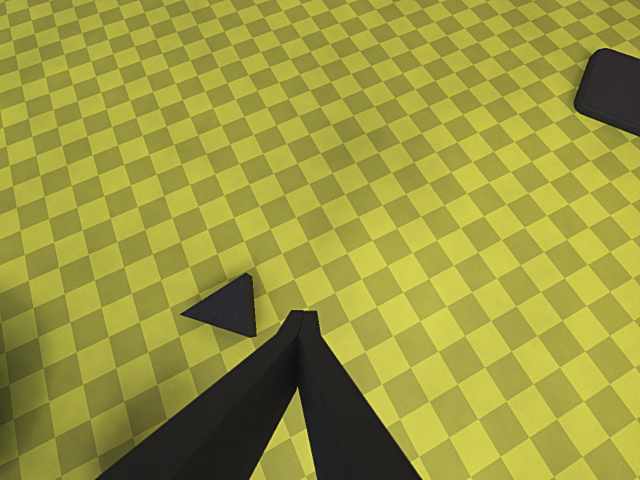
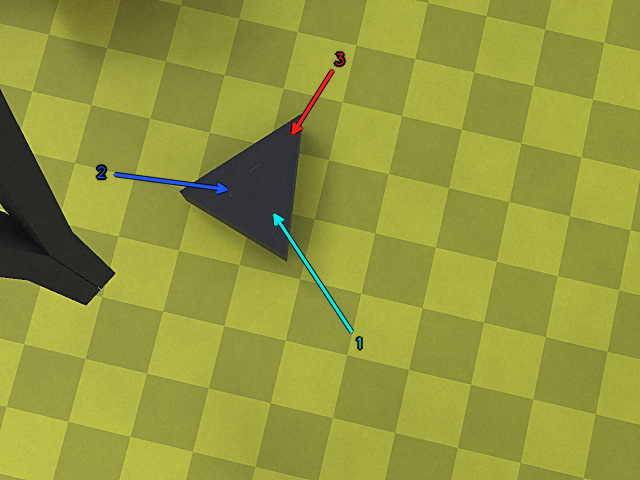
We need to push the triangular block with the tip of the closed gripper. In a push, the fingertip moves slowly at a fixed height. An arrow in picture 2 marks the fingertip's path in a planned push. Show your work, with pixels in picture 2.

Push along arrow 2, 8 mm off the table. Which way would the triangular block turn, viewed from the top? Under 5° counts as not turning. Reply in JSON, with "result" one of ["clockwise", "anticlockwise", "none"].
Center of mass: (257, 191)
Path: (115, 174) to (225, 189)
Looking along the push, its line passes 1 mm right of the center of mass.
The fingertip meets that side 49° from head-on, so it slides along it, and the force ends up right of the center of mass.
That turns it counterclockwise.
Answer: {"result": "anticlockwise"}
